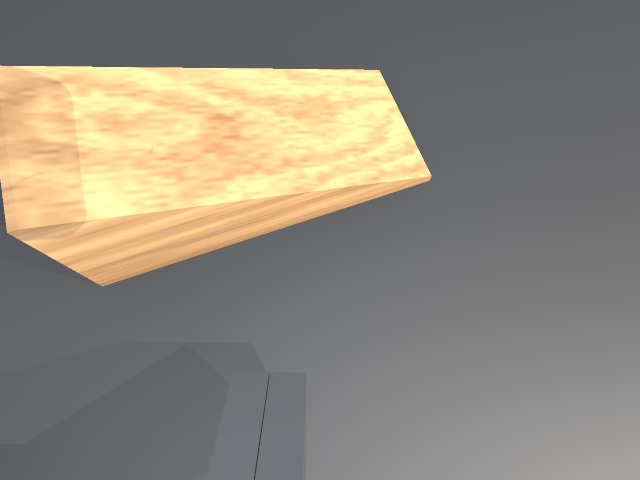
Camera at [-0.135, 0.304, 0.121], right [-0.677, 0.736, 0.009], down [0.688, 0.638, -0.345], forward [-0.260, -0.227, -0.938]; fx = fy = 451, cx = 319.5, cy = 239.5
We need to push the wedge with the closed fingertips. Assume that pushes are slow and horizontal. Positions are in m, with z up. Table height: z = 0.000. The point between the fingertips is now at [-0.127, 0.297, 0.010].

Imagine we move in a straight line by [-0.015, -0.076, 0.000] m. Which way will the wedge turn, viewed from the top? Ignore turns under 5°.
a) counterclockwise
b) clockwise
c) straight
b

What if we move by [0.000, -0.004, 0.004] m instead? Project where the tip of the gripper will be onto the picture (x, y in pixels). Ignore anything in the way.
[256, 397]

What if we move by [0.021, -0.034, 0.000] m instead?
[103, 376]

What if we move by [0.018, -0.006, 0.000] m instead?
[195, 452]
